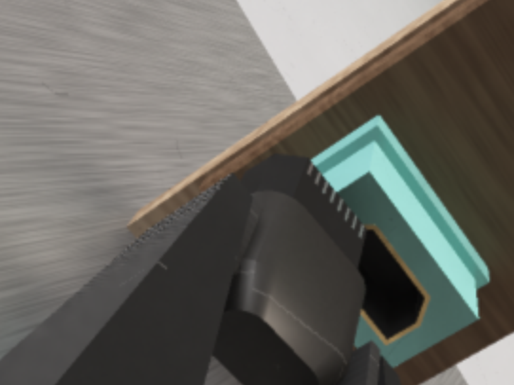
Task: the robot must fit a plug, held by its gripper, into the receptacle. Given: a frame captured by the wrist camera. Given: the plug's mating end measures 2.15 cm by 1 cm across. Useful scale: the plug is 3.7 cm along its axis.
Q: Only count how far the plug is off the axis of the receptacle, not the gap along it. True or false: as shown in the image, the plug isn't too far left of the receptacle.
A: False
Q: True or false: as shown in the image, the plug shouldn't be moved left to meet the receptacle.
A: True
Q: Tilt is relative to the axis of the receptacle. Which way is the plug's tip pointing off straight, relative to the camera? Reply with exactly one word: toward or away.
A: toward
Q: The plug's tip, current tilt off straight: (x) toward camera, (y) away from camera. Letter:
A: x
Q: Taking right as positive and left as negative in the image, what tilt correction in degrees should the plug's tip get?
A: -2°
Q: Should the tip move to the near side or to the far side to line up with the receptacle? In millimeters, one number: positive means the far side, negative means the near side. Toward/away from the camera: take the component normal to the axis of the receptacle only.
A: +11.7
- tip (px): (313, 207)
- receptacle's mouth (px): (374, 279)
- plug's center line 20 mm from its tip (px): (288, 282)
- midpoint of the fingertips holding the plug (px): (281, 299)
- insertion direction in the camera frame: [0.00, -0.48, 0.88]
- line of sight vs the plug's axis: 33°
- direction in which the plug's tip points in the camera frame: [0.07, -0.60, 0.80]
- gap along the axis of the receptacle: 2.5 mm
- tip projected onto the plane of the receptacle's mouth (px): (315, 201)
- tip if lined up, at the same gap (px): (374, 286)
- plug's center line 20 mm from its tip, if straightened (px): (296, 264)
